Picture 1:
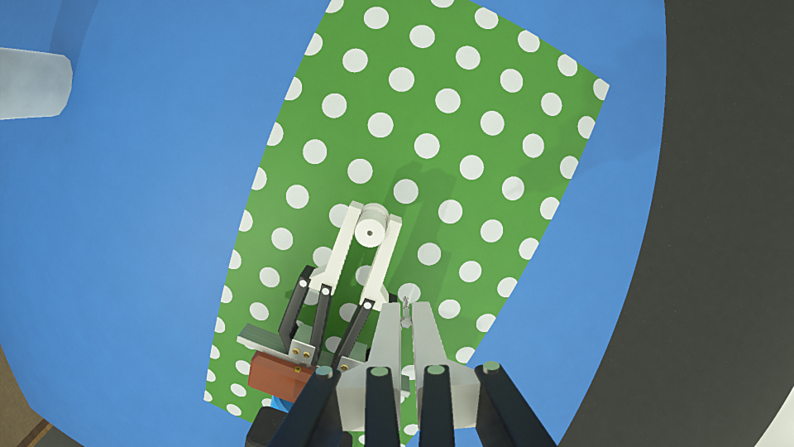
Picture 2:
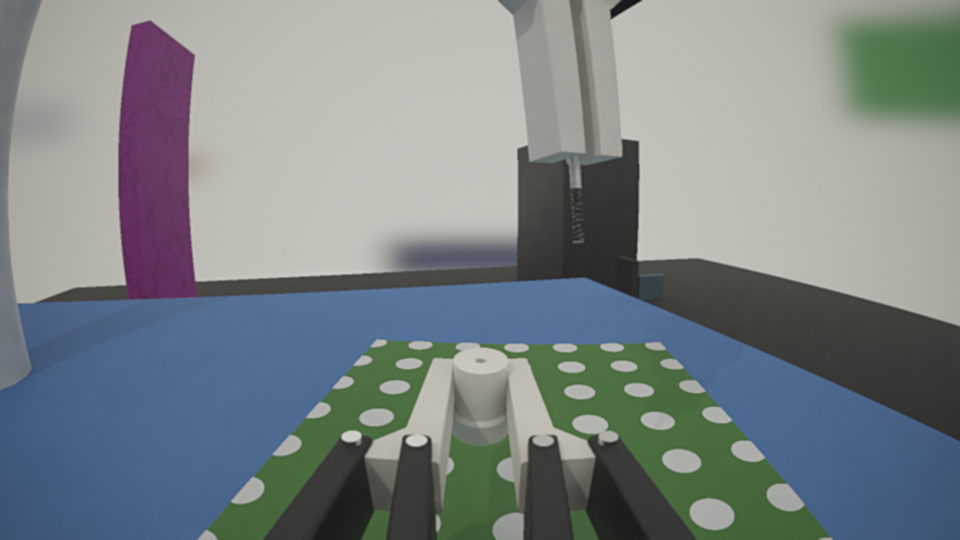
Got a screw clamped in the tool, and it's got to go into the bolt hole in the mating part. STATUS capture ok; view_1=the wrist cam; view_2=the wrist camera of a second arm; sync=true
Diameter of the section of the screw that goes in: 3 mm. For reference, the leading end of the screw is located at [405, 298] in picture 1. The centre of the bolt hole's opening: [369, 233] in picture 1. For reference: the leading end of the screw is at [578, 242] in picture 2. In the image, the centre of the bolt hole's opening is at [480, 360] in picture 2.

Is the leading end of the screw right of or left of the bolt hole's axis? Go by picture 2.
right

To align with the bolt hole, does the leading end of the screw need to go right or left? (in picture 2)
left

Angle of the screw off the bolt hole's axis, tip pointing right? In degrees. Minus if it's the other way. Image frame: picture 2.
5

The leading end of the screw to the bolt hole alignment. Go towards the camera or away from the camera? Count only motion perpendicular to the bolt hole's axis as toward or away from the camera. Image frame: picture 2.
away

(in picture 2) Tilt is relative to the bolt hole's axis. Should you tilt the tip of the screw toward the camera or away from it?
away

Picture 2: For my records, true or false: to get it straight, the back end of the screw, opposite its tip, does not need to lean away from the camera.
True
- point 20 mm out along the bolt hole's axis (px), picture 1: [366, 247]
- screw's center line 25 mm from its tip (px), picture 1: [406, 321]
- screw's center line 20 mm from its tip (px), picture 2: [574, 168]
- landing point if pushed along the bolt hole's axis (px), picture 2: [566, 375]
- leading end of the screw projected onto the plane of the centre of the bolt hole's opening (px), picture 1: [405, 261]

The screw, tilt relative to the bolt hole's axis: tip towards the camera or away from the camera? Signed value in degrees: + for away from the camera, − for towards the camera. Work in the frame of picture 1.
11

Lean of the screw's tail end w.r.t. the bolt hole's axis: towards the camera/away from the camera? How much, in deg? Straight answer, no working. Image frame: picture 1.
towards, 11°
